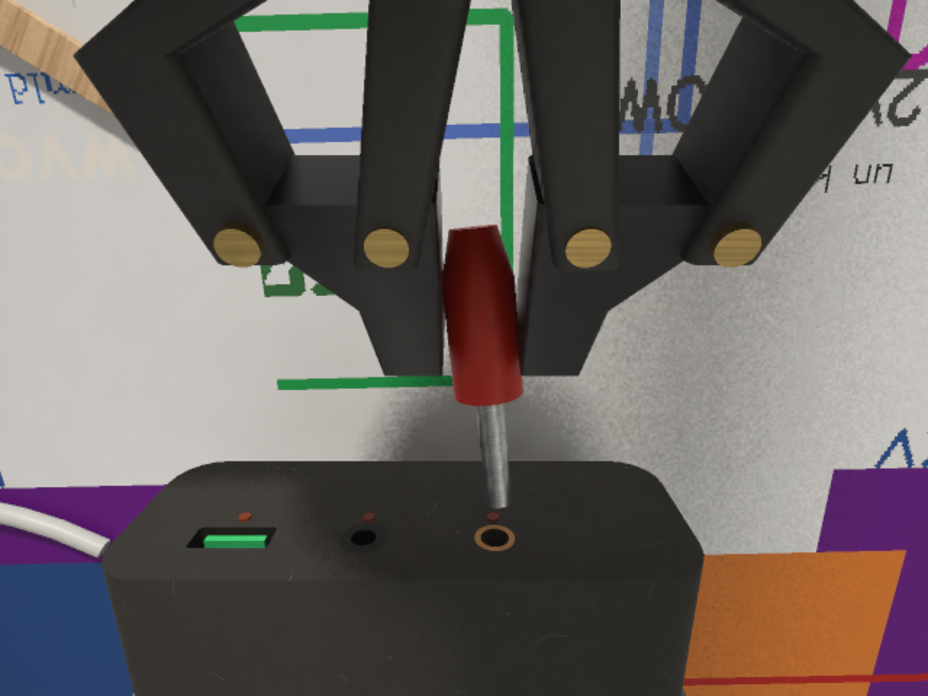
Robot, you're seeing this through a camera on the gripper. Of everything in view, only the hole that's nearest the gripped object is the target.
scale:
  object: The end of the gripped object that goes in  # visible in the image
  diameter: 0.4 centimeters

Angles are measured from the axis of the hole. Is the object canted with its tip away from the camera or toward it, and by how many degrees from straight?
Tip toward the camera, 3°
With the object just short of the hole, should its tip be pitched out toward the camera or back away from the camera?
Back away from the camera
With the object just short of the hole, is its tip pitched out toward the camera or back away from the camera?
Out toward the camera
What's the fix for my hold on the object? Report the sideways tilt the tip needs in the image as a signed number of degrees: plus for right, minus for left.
-6°
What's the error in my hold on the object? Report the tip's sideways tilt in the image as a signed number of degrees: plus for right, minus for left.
6°
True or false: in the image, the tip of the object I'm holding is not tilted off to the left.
True
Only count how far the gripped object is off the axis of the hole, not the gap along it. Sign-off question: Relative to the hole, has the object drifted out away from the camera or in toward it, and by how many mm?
In toward the camera, 1 mm
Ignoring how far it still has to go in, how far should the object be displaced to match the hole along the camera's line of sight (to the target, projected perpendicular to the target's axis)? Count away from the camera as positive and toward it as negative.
+1 mm
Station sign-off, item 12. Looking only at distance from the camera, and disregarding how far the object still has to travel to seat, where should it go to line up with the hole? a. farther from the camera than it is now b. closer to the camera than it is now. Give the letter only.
a
